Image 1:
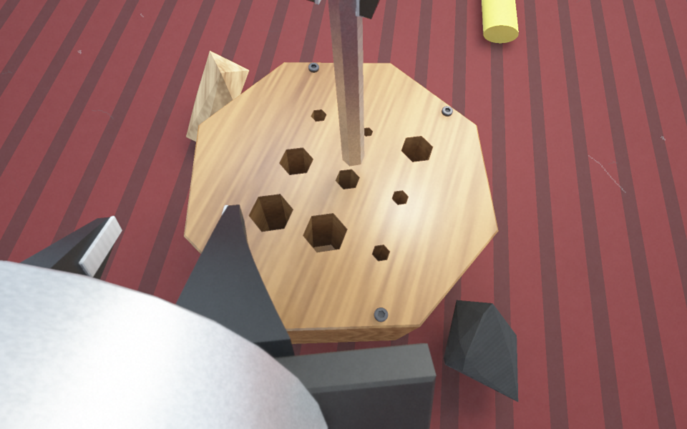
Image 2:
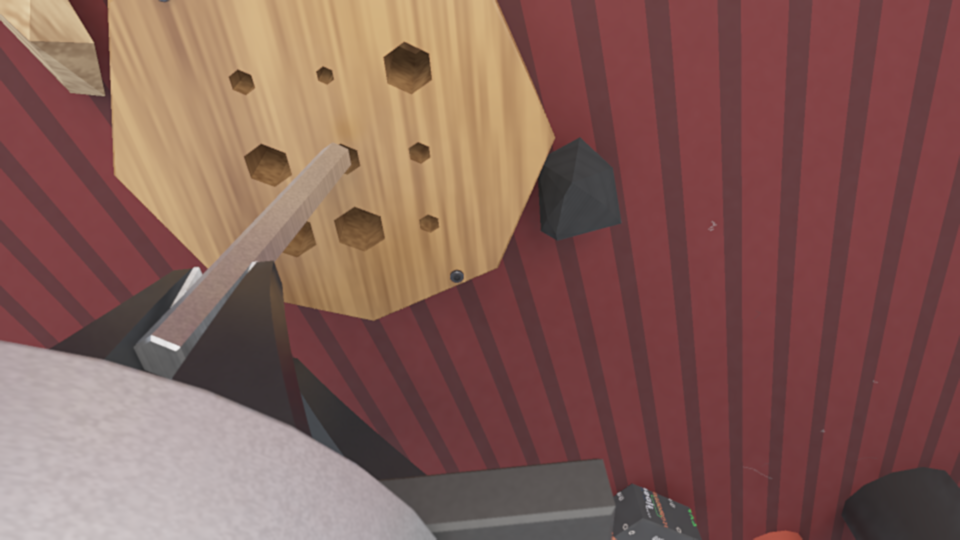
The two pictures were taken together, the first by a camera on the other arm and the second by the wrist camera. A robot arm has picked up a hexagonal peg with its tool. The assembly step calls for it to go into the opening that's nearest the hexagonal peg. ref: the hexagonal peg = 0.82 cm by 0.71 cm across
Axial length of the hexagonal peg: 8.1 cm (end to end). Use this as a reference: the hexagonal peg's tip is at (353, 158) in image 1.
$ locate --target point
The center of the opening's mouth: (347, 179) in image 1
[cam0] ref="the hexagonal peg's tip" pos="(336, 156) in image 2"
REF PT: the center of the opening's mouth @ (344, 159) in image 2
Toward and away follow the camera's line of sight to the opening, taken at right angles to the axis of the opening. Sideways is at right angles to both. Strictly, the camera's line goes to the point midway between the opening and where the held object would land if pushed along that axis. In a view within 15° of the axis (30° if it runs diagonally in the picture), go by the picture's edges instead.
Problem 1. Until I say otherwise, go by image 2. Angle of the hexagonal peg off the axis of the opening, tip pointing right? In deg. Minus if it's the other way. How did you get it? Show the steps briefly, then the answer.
Tip at (336, 156)
50 mm back along its center line: (254, 251)
If it were straight, that would be at (300, 271)
The difference has a component of 49.3 px left
At about 5.59 px/mm, that's 49.3 / 5.59 = 8.8 mm
Its rear end leans asin(8.8 / 50) = 10° that way, so its tip points right
=> 10
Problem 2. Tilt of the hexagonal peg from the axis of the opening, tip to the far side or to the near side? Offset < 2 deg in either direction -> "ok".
ok
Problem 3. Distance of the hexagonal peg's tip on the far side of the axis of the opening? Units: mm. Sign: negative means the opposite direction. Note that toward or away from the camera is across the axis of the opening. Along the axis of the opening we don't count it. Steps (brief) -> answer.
Image 2: tip at (336, 156), opening at (344, 159)
Image 1: tip at (353, 158), opening at (347, 179)
Let g be the gap along the axis, d the offset away from image 2's camera, and s the offset to the right in image 2
s ≈ -1.9 mm
In image 2 it looks -0.1 mm out along the axis: 0.46 g + 0.89 d + 0.01 s = -0.1
In image 1 it looks 7.6 mm out along the axis: 0.48 g - 0.67 d - 0.57 s = 7.6
Solving: g = 7.8 mm, d = -4.1 mm
=> -4.1
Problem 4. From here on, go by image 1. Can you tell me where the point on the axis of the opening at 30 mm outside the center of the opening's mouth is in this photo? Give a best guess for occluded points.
(353, 132)
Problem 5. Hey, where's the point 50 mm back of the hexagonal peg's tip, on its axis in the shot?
(346, 33)
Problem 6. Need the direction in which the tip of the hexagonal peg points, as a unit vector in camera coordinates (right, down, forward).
[0.06, 0.52, 0.85]
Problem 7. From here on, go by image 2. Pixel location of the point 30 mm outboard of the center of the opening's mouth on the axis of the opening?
(327, 215)
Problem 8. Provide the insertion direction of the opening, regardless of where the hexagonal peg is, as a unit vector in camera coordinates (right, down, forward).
[-0.06, -0.60, 0.80]
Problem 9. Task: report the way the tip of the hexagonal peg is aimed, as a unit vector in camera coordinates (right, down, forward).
[0.09, -0.52, 0.85]
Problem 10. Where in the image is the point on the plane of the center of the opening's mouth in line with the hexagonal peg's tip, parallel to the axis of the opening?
(341, 144)
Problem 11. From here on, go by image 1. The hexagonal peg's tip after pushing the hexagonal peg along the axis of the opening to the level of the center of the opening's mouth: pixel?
(351, 169)
